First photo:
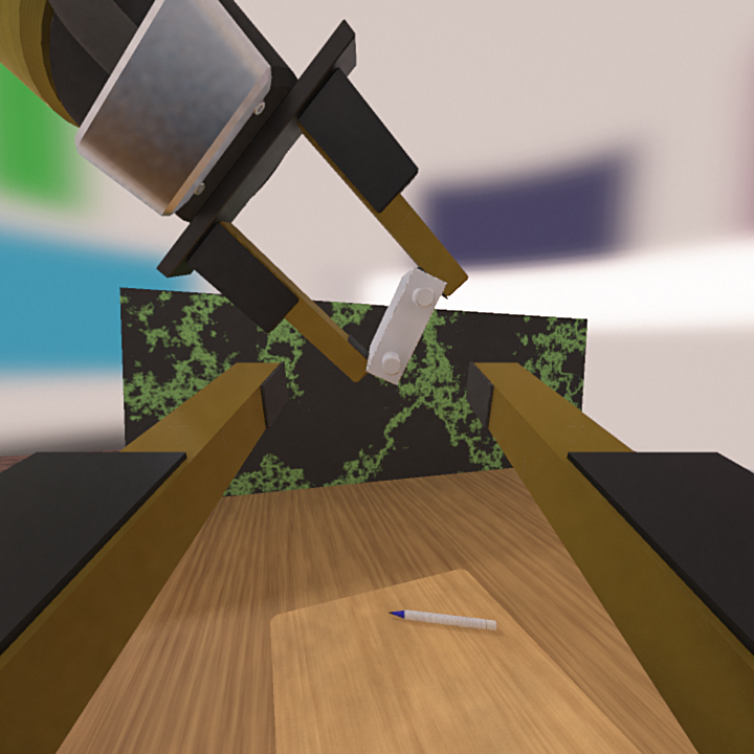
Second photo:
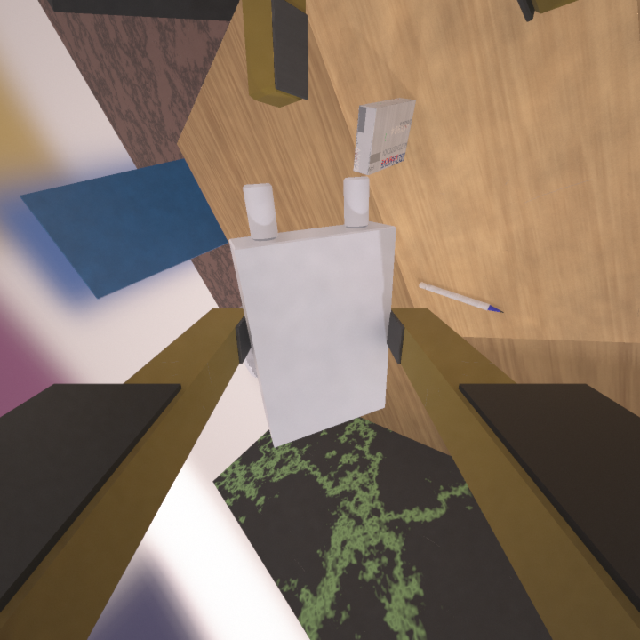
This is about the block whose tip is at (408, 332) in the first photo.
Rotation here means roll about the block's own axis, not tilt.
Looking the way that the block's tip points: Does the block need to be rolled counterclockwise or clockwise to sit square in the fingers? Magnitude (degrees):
Counterclockwise, 21°

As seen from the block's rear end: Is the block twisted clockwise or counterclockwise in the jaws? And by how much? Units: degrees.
Clockwise, 21°
